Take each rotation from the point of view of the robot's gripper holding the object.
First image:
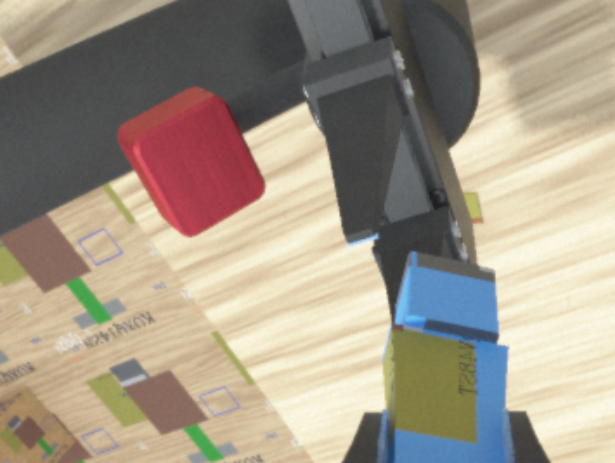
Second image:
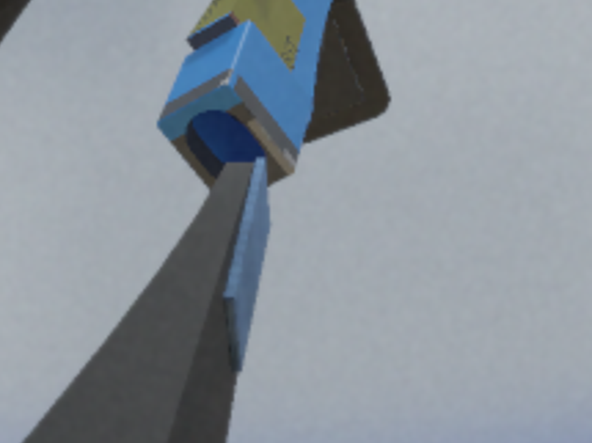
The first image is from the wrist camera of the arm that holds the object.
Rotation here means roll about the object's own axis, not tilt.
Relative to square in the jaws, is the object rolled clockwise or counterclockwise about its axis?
clockwise
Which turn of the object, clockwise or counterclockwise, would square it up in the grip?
counterclockwise
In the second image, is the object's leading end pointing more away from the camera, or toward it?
toward
